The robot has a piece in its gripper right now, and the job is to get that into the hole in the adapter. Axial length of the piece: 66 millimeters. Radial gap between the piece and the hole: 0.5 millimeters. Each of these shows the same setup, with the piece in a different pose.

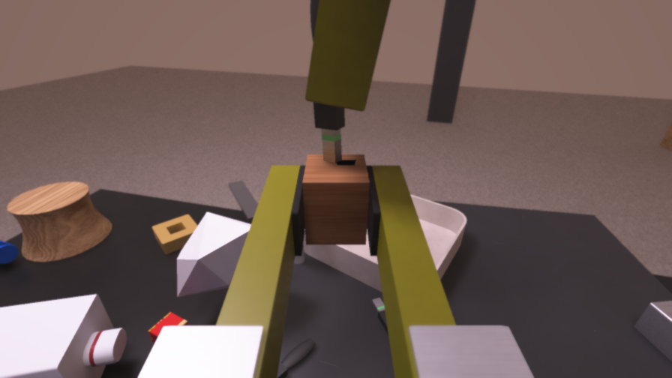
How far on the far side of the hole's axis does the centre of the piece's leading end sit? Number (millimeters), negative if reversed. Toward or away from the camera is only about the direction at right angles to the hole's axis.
0.0
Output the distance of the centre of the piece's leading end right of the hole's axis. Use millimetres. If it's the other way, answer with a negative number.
-5.9
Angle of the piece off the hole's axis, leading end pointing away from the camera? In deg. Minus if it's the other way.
-3

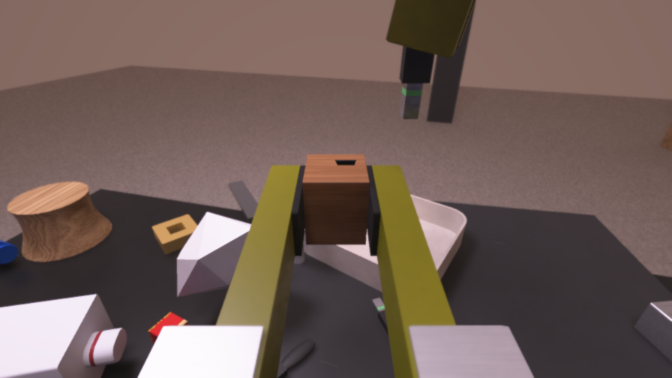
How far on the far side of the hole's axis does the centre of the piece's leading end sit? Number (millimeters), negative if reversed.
4.6
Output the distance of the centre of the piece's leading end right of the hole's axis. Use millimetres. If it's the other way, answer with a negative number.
24.7
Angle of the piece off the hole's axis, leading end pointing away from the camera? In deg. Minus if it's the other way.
5

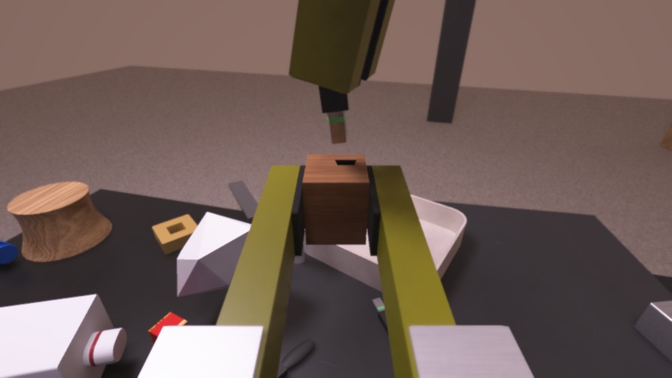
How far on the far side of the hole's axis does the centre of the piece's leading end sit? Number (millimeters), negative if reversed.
2.4
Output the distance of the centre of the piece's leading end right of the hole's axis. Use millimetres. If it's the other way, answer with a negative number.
-2.9
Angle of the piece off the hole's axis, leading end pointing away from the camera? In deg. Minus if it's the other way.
7

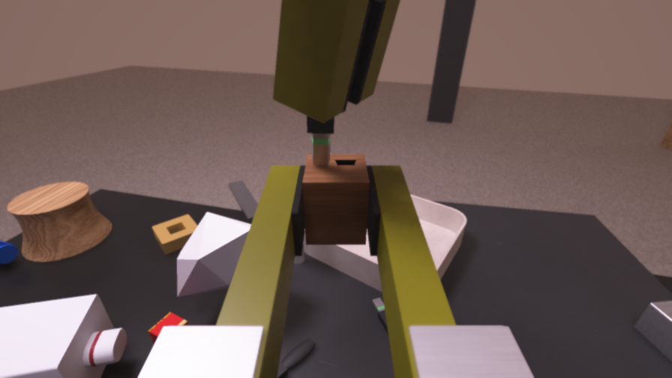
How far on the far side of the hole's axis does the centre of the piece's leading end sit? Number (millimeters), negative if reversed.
-3.3
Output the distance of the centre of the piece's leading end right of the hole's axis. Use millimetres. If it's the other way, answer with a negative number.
-10.5
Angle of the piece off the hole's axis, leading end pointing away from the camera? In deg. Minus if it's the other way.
3

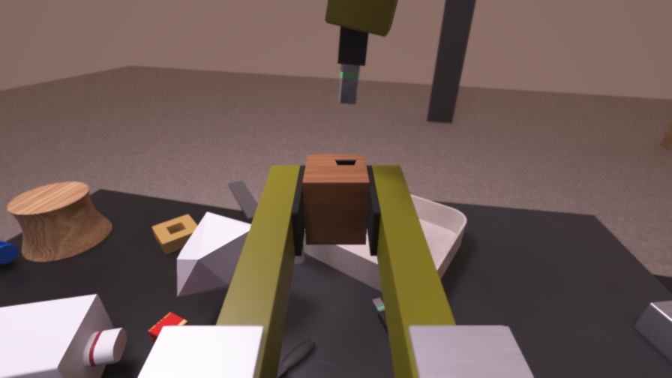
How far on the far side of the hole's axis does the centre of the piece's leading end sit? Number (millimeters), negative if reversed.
3.7
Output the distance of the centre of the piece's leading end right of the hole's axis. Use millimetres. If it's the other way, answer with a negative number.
0.3
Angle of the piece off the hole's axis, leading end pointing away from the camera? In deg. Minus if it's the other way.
-7

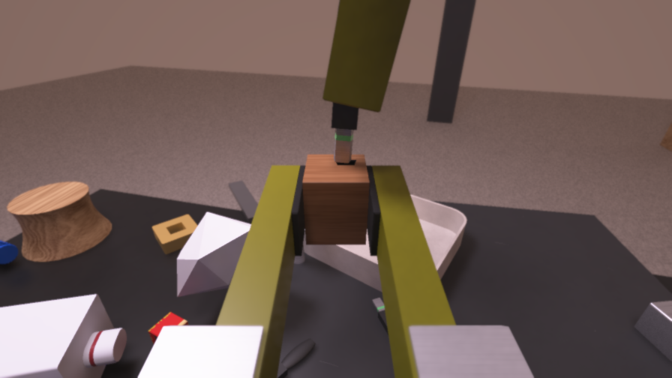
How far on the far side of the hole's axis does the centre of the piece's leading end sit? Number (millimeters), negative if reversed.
-0.1
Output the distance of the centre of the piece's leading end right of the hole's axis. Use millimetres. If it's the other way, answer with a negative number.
-1.6
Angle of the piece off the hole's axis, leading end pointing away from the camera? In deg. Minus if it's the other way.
-7
